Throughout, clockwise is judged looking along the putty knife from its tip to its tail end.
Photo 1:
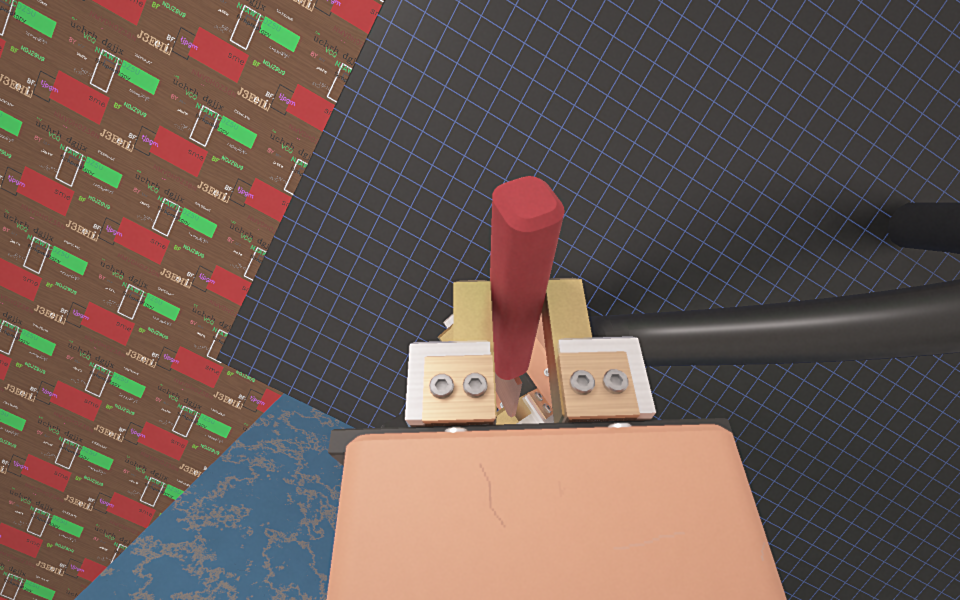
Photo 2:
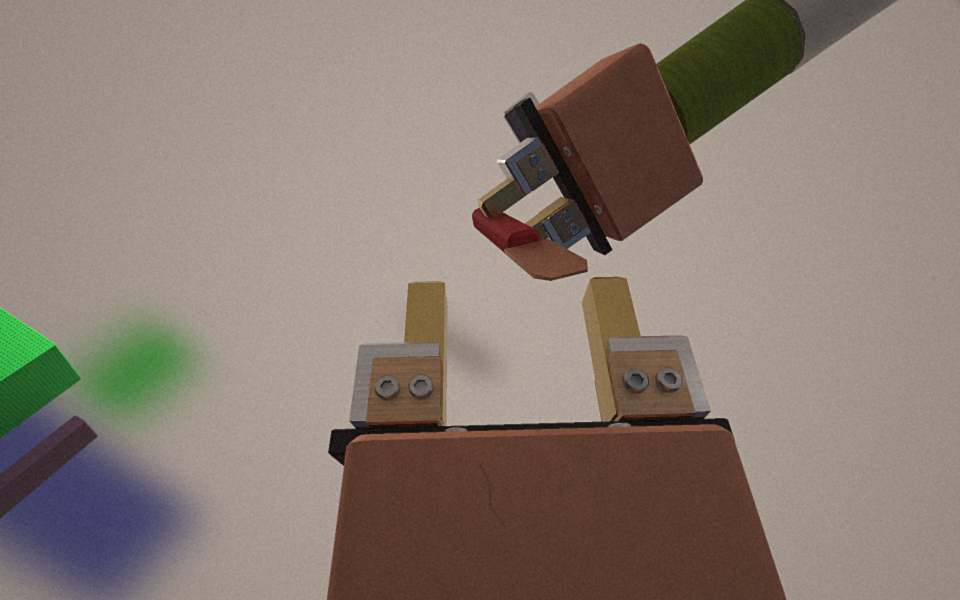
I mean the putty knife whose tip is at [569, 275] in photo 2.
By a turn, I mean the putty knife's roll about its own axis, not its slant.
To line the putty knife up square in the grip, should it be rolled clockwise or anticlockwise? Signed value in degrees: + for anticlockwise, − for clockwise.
+23.0
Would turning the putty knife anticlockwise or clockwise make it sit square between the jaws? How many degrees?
Anticlockwise, 23.0°
